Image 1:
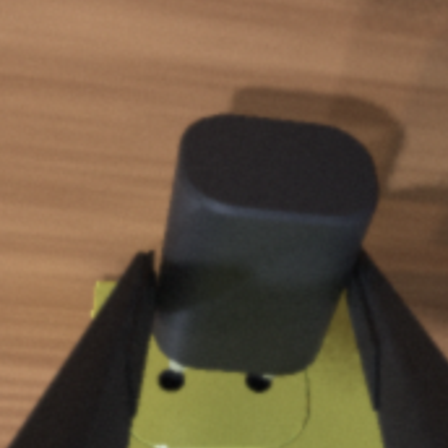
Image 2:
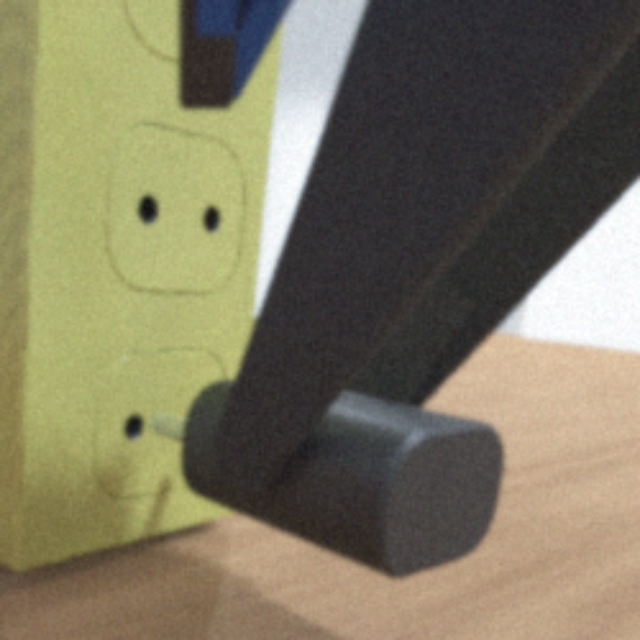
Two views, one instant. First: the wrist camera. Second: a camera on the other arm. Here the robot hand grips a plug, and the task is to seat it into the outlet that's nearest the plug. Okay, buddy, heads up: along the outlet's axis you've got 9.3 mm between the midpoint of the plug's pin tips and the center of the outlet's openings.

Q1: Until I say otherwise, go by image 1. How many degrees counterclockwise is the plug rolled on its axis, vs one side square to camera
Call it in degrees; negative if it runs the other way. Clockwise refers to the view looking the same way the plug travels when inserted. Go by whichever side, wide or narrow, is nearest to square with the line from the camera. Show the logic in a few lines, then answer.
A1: Across its leading end, its midline runs from (168, 363) to (279, 371)
Square to the camera, that would run from (170, 351) to (278, 383)
So it's rolled about 14° counterclockwise
Final answer: 14
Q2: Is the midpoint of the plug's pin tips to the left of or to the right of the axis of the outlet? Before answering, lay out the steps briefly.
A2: Leading end at (224, 367), outlet at (215, 380)
Gap along the axis ≈ 9.3 mm
Pushed straight in, it lands at (222, 391)
Its miss has a component of 8.1 px right
Scale that way ≈ 4.63 px/mm
Offset = 8.1 / 4.63 = 1.7 mm
Final answer: Right
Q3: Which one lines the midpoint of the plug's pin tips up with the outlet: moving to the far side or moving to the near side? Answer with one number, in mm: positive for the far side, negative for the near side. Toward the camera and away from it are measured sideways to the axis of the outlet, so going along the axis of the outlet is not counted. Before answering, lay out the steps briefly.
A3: Image 1: leading end at (224, 367), outlet at (215, 380)
Image 2: leading end at (191, 420), outlet at (165, 423)
Let g be the gap along the axis, d the offset away from image 1's camera, and s the offset to the right in image 1
s ≈ 1.8 mm
In image 1 it looks 2.7 mm out along the axis: 0.52 g + 0.85 d - 0.01 s = 2.7
In image 2 it looks 5.2 mm out along the axis: 0.72 g + 0.14 d - 0.68 s = 5.2
Solving: g = 9.4 mm, d = -2.6 mm
Final answer: 2.6
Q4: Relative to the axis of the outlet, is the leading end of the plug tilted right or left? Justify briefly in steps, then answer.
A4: Leading end at (224, 367)
50 mm back along its center line: (268, 207)
If it were straight, that would be at (236, 205)
The difference has a component of 31.4 px right
At about 5.86 px/mm, that's 31.4 / 5.86 = 5.4 mm
Its tail end leans asin(5.4 / 50) = 6° that way, so its leading end points left
Final answer: Left
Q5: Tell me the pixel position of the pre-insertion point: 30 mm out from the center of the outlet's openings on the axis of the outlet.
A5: (220, 296)
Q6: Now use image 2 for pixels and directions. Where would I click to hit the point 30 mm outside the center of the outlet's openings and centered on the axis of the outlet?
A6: (272, 452)
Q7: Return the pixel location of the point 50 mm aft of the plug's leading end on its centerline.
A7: (389, 481)
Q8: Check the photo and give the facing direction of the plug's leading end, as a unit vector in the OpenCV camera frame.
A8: [-0.63, -0.22, 0.74]
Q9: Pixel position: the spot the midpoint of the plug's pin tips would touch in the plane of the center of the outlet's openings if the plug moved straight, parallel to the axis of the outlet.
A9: (161, 412)
